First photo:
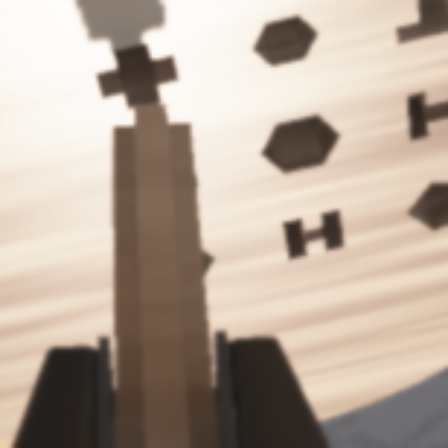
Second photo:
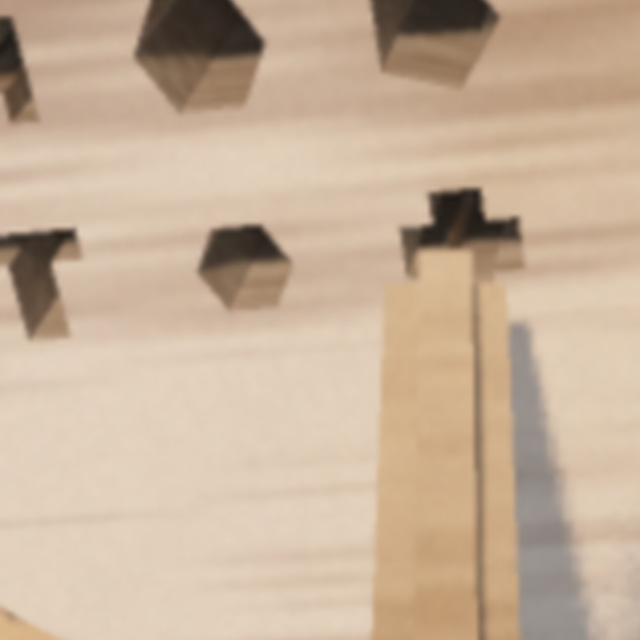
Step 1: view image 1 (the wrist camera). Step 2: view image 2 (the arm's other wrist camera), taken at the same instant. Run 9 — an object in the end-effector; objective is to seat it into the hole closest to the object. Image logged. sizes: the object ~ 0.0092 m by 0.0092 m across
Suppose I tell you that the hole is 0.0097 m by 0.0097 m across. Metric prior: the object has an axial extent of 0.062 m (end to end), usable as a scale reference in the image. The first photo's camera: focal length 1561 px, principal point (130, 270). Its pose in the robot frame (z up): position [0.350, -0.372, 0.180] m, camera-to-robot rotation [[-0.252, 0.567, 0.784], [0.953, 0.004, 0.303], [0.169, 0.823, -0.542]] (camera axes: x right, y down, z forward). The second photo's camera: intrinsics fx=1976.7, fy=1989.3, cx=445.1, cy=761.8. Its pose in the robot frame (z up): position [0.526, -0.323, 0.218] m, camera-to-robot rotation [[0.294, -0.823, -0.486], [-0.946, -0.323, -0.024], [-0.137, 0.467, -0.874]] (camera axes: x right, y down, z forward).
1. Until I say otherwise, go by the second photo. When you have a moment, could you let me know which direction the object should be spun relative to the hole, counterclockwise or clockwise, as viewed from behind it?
Counterclockwise
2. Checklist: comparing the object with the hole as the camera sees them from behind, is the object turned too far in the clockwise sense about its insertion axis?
Yes
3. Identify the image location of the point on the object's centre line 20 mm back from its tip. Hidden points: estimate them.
(445, 471)
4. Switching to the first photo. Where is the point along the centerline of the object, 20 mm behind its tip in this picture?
(157, 243)
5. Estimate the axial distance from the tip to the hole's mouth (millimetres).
10.8
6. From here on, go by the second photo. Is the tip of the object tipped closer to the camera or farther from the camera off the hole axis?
Closer
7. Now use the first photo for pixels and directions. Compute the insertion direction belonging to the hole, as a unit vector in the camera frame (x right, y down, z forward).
[-0.14, -0.73, 0.66]
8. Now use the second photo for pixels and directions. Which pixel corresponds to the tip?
(445, 304)
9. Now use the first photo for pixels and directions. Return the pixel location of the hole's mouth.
(137, 77)
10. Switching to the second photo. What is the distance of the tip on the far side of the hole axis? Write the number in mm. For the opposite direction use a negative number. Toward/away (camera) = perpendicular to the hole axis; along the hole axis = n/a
0.0
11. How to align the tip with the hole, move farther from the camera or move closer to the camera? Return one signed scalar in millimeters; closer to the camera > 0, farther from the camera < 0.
0.0
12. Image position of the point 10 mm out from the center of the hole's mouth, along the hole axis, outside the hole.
(448, 300)
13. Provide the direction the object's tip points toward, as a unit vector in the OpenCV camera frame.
[0.00, -0.73, 0.68]
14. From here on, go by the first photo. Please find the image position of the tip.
(152, 137)
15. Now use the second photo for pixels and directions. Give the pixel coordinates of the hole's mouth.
(462, 248)
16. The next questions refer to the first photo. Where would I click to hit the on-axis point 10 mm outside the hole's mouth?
(150, 133)
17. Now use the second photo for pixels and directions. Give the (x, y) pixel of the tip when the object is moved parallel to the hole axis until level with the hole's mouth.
(461, 248)
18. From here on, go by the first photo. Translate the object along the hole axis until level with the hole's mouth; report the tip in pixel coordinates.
(138, 76)
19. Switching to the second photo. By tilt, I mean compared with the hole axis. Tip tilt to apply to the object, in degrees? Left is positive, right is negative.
-9°
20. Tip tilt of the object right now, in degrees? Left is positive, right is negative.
+9°
